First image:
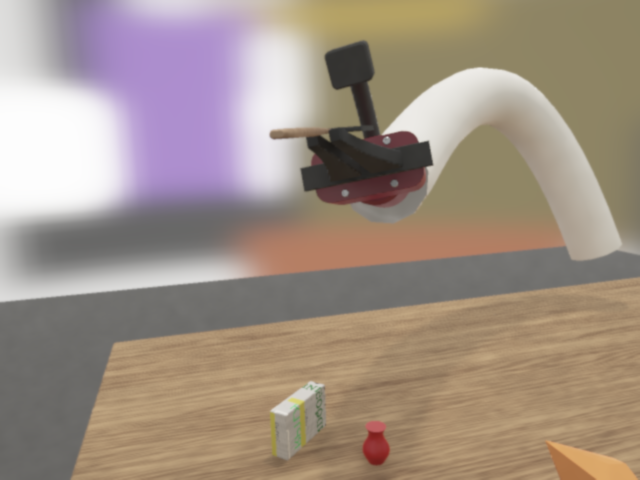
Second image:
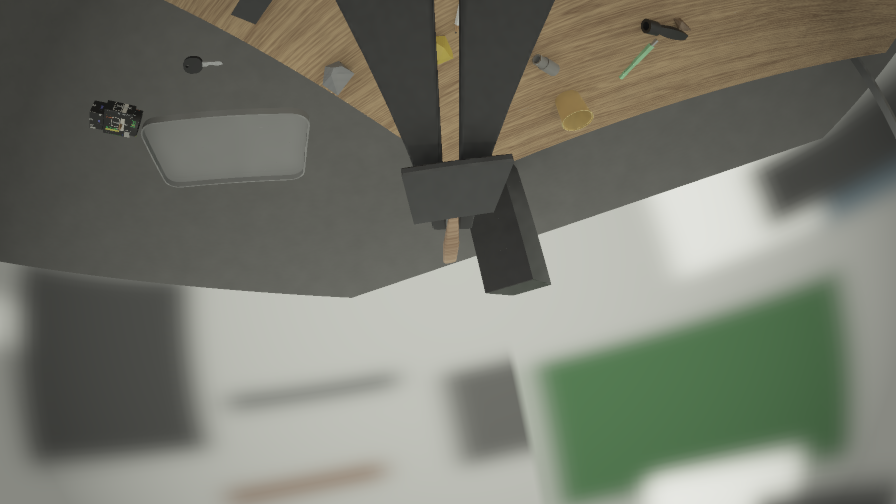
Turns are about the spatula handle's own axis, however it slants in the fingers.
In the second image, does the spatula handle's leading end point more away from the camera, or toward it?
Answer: Away
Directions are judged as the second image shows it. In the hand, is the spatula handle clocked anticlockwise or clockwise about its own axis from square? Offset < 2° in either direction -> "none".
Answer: Anticlockwise
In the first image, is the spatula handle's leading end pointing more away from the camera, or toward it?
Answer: Toward
